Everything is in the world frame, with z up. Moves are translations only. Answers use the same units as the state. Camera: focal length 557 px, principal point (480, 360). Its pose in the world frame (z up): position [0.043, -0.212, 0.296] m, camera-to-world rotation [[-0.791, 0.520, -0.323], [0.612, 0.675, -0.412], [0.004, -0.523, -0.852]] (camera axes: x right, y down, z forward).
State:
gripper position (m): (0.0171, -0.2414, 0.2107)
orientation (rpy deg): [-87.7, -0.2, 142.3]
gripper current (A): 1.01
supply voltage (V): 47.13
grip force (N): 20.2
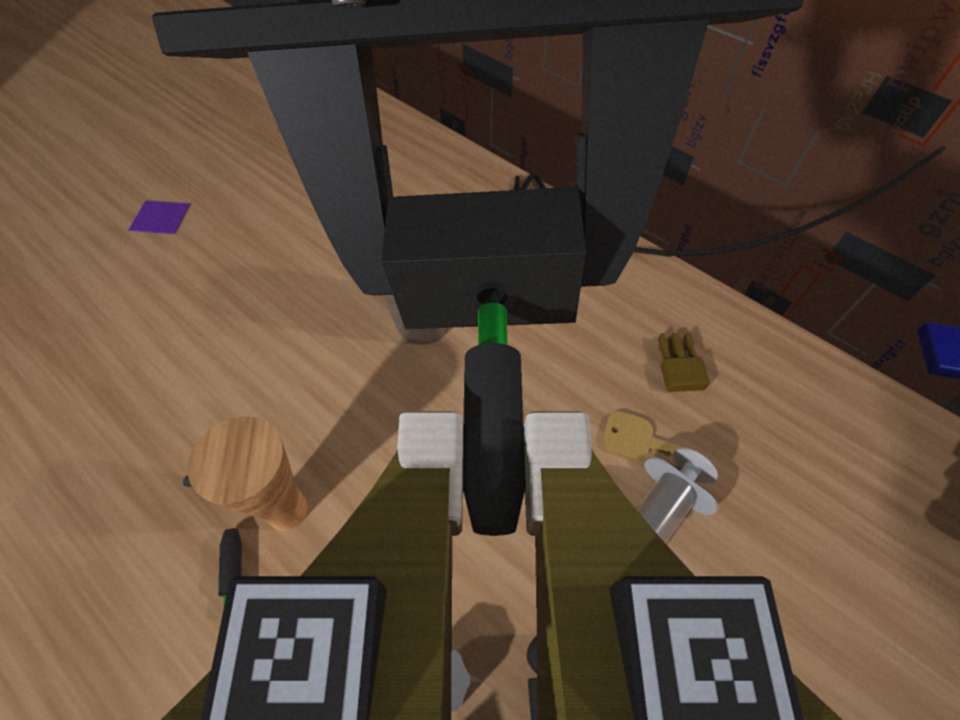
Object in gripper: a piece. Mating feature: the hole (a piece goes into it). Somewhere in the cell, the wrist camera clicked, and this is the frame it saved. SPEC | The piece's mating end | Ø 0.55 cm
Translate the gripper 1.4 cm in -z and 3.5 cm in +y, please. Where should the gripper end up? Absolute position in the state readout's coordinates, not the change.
(0.0171, -0.2064, 0.1967)
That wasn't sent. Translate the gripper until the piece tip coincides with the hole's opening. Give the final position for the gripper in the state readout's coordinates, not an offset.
(0.0155, -0.2435, 0.2106)
